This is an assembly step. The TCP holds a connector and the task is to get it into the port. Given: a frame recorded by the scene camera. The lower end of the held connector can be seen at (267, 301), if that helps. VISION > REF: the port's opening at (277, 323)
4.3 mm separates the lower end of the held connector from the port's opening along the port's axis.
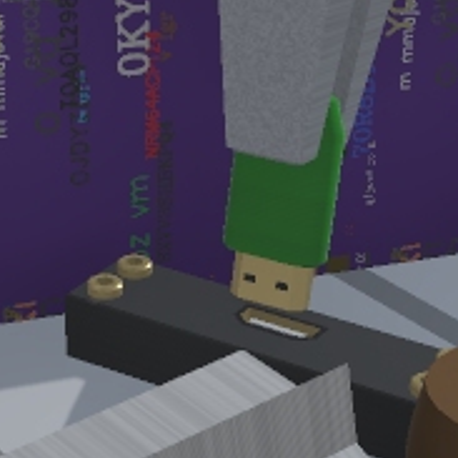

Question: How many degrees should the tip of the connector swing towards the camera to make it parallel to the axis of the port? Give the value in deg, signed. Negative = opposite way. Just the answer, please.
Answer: -9

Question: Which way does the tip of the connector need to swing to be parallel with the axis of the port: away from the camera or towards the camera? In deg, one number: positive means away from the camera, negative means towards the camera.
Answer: 9

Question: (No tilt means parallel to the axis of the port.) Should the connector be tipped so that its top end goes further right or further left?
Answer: left

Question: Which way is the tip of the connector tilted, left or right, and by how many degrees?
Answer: Left, 6 degrees

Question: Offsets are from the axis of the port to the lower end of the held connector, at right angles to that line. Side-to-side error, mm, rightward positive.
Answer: -2.0 mm

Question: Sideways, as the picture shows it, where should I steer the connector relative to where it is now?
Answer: Further right

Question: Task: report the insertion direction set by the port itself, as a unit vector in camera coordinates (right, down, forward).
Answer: [-0.01, 0.90, 0.43]

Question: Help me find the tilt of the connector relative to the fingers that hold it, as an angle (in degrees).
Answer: 0 degrees

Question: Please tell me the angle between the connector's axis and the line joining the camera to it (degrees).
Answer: 72 degrees

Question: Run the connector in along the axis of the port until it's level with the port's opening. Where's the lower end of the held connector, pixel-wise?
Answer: (266, 323)
